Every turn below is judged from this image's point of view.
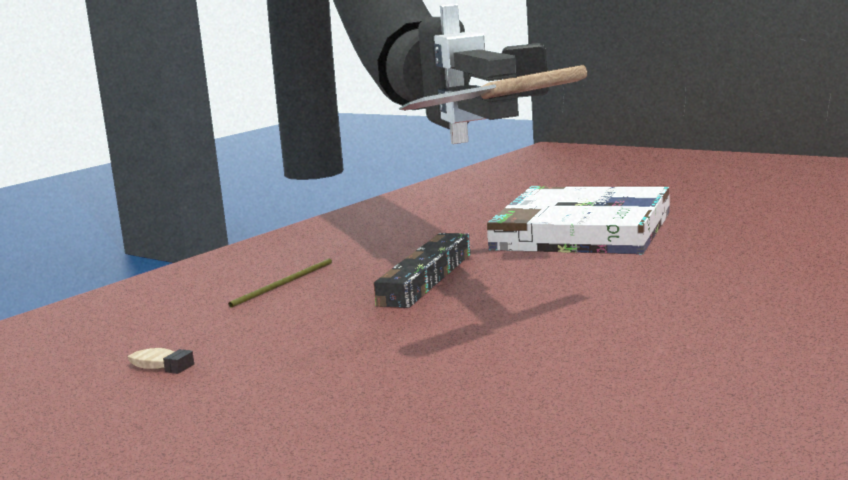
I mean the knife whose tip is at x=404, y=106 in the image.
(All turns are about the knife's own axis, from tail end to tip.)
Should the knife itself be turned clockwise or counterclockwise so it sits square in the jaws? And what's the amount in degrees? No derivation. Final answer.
clockwise, 19 degrees

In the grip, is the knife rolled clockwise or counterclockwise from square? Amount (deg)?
counterclockwise, 19 degrees
